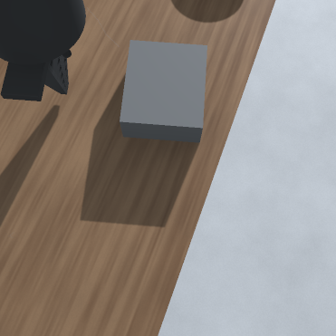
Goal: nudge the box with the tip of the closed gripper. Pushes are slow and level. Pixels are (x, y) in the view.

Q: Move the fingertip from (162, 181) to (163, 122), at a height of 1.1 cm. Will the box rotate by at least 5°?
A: No.
